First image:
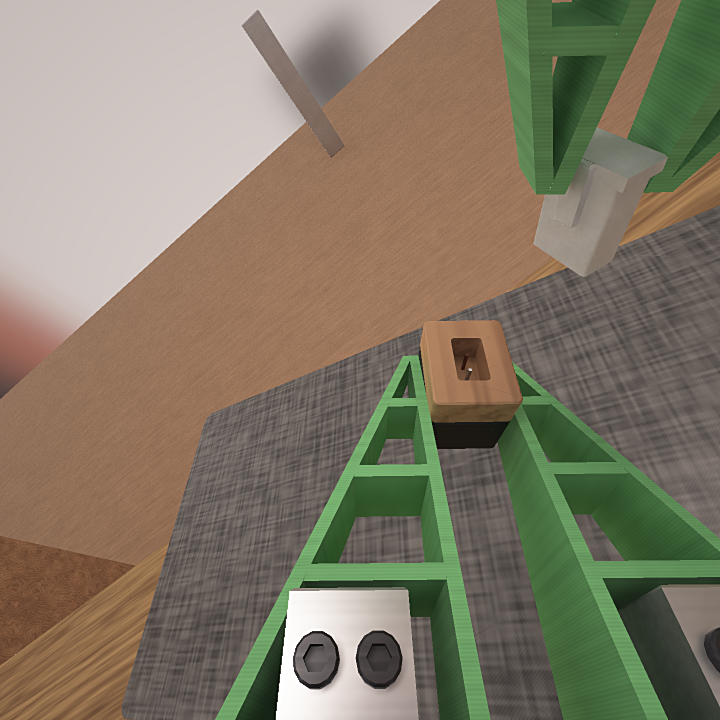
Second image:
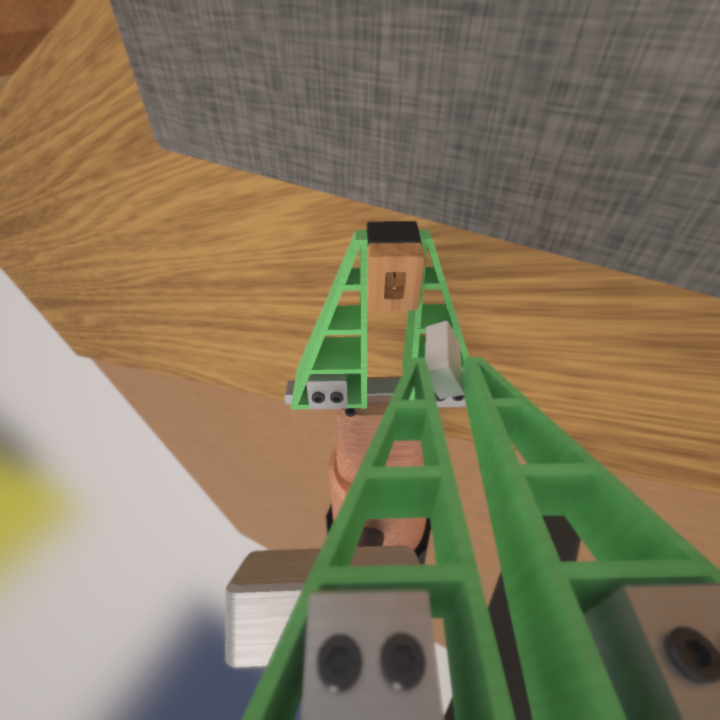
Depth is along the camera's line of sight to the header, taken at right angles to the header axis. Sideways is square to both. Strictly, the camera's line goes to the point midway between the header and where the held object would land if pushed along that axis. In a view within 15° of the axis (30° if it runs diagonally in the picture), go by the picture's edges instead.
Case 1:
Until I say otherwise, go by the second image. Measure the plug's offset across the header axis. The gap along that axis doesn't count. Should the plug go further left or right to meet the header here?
left
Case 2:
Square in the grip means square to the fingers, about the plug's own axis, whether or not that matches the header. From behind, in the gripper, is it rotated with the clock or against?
against
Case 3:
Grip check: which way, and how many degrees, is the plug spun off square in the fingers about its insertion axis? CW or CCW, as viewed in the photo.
CCW 30°
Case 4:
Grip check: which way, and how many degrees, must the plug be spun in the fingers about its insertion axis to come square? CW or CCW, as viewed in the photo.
CW 30°
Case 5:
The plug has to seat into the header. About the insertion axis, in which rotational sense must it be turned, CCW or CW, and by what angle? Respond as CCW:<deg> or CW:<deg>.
CW:29
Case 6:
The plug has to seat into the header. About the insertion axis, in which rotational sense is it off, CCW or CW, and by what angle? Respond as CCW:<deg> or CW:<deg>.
CCW:29
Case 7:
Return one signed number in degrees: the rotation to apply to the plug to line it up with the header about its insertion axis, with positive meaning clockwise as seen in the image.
29
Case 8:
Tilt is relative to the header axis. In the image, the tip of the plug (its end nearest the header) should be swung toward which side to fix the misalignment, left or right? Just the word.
left
